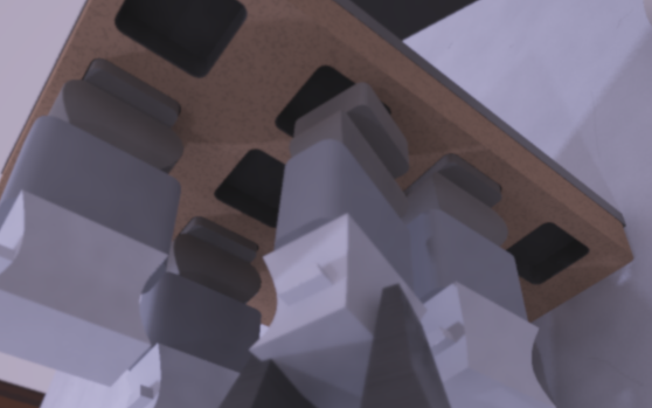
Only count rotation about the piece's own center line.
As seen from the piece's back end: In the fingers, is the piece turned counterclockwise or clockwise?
counterclockwise

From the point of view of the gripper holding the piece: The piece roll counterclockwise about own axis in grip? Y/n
yes

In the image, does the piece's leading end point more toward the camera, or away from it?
away

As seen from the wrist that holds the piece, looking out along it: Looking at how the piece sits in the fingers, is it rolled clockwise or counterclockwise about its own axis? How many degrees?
counterclockwise, 9°
